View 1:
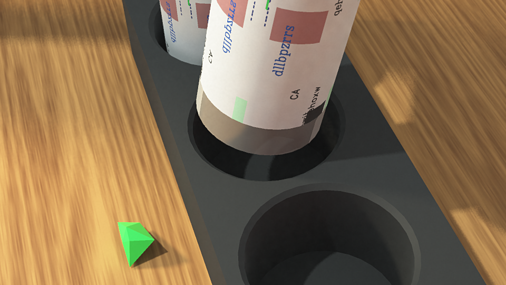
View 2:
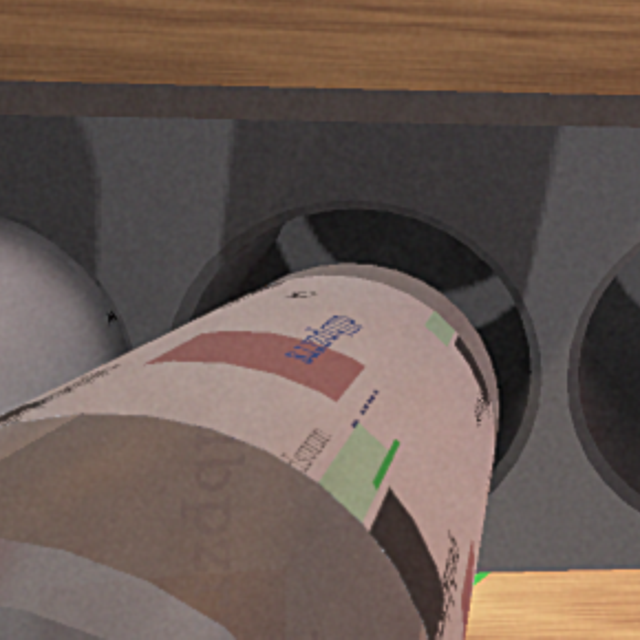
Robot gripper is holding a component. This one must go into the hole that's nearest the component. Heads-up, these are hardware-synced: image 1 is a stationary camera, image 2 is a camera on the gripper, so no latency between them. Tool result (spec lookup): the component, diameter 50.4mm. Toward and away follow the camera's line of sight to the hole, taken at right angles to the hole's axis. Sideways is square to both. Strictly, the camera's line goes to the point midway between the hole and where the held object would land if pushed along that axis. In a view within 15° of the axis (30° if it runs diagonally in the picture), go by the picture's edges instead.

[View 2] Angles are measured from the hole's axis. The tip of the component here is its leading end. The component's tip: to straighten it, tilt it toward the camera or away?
Toward, by 11°.
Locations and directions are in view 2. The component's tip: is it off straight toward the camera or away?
Away, by 11°.
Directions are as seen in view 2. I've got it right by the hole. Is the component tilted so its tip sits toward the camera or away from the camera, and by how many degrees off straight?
Tip away from the camera, 11°
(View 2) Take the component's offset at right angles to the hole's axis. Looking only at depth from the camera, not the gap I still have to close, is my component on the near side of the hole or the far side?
It's on the far side.
